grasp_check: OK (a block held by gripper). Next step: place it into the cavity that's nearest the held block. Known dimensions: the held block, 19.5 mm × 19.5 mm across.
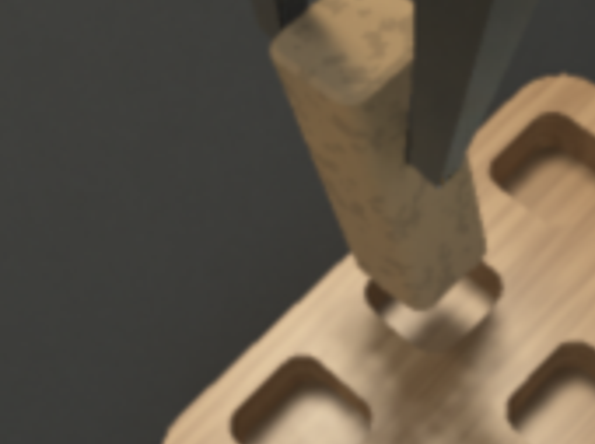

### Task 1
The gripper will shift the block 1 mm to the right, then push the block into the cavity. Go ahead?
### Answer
Not yet. Swing the block's back end 5 degrees to the right and 6 degrees nearer to the camera, pivoting on its tip. Then make that move, and push it straight in.
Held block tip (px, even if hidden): (421, 256)
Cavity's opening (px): (433, 289)
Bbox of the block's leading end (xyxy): [356, 202, 488, 314]
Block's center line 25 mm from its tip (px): (397, 176)
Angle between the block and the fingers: 19 degrees
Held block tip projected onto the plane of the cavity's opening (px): (426, 294)
